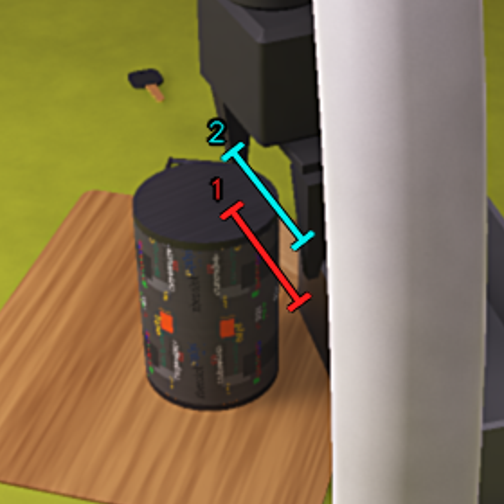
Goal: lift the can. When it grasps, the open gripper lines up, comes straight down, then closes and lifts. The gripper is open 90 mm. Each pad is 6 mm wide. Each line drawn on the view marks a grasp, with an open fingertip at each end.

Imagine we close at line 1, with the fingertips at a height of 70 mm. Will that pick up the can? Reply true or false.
false
